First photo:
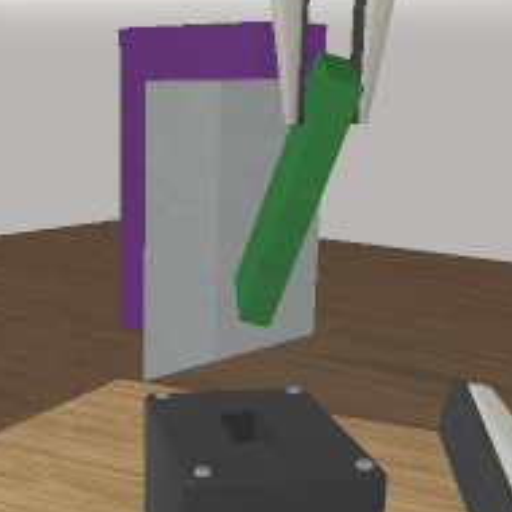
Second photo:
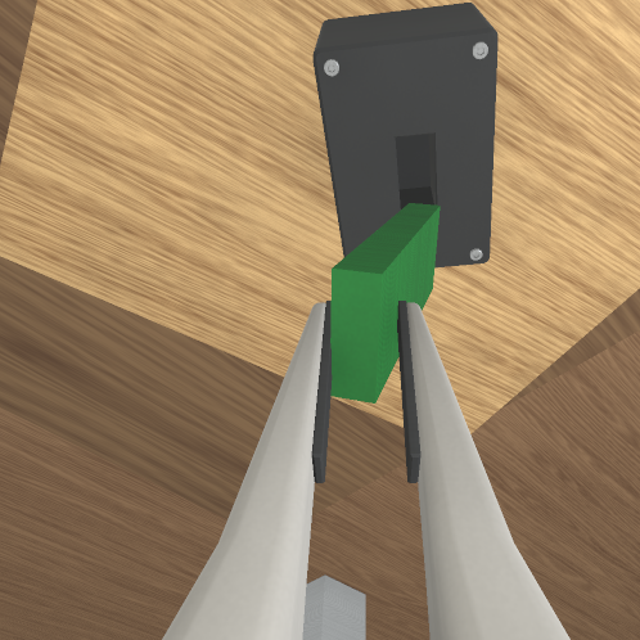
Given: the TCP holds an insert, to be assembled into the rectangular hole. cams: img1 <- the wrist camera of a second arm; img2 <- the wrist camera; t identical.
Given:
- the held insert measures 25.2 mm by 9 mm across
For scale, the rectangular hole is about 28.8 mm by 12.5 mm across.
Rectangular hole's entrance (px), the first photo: (246, 425)
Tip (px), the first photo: (251, 302)
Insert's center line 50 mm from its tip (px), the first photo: (311, 146)
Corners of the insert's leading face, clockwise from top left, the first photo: (234, 279), (262, 286), (268, 327), (239, 320)
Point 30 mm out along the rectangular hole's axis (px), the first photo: (249, 328)
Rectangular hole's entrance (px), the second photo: (416, 177)
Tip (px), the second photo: (421, 246)
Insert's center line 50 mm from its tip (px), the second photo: (382, 300)
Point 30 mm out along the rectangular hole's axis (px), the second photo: (423, 220)
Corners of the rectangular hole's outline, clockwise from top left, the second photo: (395, 138), (433, 134), (436, 213), (401, 216)
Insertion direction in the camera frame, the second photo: [0.00, -0.63, 0.78]
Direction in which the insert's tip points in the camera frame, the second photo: [0.26, -0.35, 0.90]
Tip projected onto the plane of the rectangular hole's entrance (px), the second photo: (413, 191)
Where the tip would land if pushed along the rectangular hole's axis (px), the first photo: (247, 420)

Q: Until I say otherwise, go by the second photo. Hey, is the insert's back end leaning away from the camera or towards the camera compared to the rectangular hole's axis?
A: Towards

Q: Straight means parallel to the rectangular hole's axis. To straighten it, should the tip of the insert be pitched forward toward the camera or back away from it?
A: The tip should be pitched forward toward the camera.

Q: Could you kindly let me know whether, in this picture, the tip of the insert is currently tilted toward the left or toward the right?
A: The tip is tilted toward the right.

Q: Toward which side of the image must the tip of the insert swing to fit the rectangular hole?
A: Left

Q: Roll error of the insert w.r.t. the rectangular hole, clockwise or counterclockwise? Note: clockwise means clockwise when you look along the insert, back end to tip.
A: Clockwise

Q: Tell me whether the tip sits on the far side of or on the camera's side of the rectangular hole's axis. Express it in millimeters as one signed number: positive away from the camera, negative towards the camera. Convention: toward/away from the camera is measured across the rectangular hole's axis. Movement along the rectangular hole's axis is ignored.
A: 5

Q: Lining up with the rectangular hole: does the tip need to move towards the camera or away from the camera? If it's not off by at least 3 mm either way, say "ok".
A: Towards

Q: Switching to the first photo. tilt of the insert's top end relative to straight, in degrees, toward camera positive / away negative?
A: +15.6°

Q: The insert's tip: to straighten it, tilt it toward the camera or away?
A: Toward, by 15.6°.

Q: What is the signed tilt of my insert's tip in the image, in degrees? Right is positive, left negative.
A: -17.1°

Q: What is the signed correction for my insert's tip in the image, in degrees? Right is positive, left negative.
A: 17.1°
